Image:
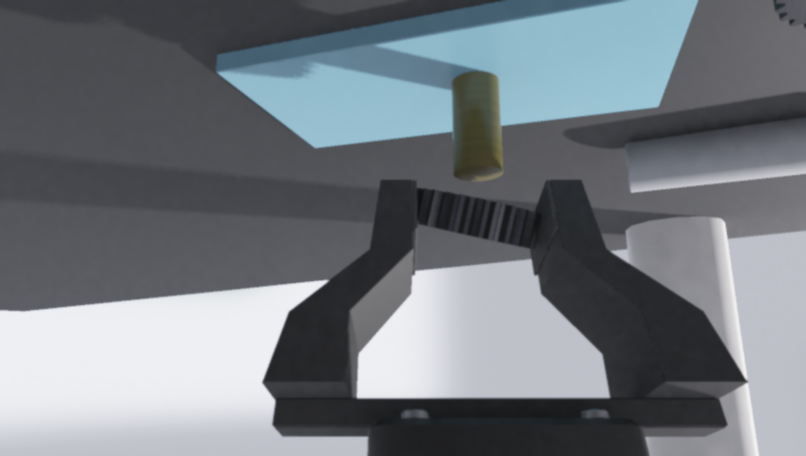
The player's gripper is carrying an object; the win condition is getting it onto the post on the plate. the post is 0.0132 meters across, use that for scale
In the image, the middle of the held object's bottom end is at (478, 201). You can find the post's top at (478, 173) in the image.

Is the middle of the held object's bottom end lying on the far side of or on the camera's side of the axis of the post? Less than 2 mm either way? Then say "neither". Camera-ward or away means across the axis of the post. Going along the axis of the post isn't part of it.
neither

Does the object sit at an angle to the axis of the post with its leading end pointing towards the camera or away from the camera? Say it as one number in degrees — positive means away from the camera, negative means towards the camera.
-12

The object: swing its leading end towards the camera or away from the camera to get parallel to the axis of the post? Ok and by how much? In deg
Away, 12 deg

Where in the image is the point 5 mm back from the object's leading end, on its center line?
(474, 220)

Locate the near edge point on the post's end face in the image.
(477, 165)

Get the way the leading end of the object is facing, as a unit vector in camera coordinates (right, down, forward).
[0.22, -0.98, -0.02]

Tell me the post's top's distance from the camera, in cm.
14.2 cm

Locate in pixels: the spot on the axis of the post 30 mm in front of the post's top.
(481, 286)

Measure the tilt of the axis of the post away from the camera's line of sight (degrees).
72 deg

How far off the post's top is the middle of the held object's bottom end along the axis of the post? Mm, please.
7.5 mm

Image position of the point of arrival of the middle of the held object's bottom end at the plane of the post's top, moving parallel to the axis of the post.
(477, 174)

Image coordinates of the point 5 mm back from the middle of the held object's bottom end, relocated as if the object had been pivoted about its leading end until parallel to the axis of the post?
(479, 220)
